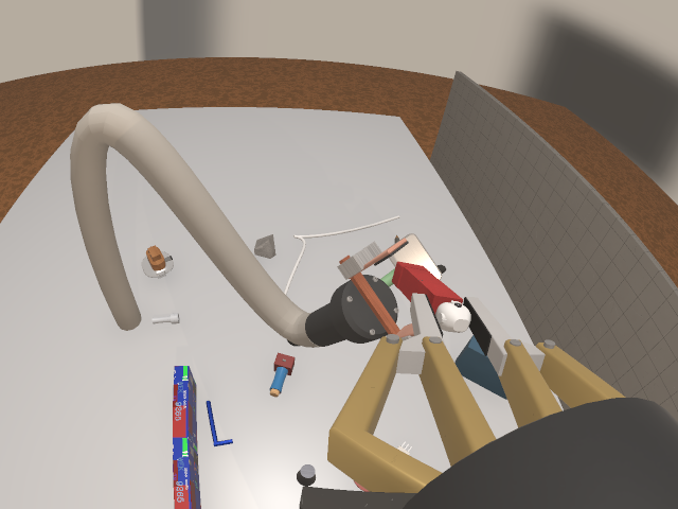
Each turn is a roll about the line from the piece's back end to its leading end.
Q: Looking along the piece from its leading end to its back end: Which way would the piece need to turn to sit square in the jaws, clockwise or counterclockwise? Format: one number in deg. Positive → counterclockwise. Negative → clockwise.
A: -10

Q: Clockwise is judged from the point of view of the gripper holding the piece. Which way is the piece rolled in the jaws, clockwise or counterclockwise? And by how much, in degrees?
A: clockwise, 10°

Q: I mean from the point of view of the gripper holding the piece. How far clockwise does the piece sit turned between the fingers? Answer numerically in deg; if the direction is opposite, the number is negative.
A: 10

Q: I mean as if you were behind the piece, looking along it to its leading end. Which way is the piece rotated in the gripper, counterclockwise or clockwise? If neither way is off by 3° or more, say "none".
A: clockwise
